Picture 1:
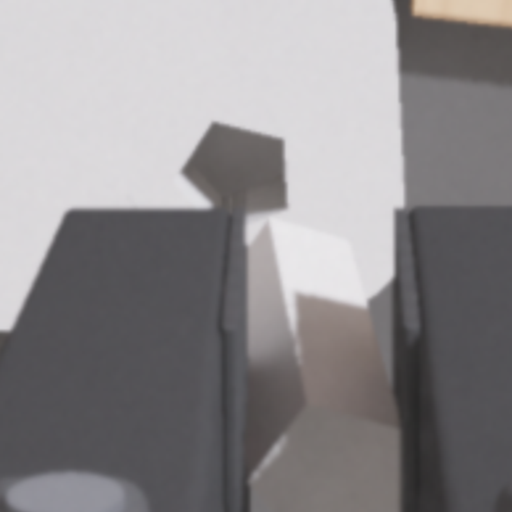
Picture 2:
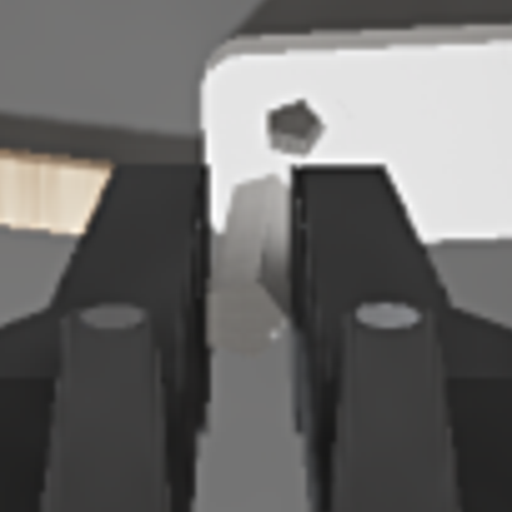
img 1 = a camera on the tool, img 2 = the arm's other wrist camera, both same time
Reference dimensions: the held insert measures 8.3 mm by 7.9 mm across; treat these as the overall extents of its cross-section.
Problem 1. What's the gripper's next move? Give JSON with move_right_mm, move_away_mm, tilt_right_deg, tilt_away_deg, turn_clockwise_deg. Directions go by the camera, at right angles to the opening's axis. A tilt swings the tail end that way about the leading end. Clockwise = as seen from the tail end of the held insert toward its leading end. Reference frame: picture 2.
{"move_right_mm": 3.6, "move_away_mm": -1.4, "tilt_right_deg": 3, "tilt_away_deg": 0, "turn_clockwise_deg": -3}
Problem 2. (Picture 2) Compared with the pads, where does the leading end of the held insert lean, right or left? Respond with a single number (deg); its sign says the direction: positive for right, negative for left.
4
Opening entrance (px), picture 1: (235, 177)
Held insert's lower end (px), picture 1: (291, 281)
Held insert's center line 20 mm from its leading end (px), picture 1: (314, 386)
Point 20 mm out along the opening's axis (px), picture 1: (234, 259)
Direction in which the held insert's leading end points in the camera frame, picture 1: [-0.06, -0.25, 0.97]
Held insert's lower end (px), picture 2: (264, 205)
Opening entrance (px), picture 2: (294, 129)
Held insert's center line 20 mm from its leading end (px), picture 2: (253, 266)
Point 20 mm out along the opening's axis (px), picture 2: (295, 172)
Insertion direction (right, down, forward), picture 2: [0.03, -0.27, 0.96]
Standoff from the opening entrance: 29.2 mm
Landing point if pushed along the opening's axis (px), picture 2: (267, 138)
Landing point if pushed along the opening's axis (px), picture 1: (285, 158)
